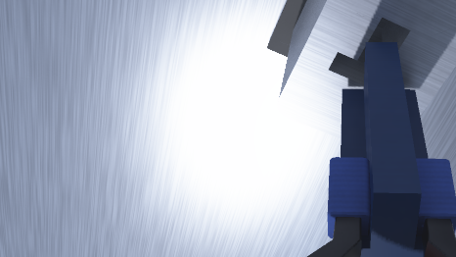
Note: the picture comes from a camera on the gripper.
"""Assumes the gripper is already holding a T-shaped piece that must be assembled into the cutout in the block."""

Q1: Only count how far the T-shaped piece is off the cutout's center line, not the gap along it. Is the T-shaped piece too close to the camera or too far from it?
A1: Too far

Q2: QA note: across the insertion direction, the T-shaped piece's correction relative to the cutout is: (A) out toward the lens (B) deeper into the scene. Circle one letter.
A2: A

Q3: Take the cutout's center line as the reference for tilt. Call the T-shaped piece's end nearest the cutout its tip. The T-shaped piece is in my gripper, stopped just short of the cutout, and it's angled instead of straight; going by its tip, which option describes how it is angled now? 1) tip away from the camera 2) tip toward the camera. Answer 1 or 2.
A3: 1

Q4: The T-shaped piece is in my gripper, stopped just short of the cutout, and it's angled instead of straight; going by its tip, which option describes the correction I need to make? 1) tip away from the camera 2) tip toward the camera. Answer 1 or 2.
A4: 2

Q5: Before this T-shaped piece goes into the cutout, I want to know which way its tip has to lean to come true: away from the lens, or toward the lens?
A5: Toward the lens

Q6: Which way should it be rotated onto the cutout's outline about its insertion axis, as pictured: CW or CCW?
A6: CW

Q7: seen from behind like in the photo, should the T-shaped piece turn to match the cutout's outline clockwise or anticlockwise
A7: clockwise
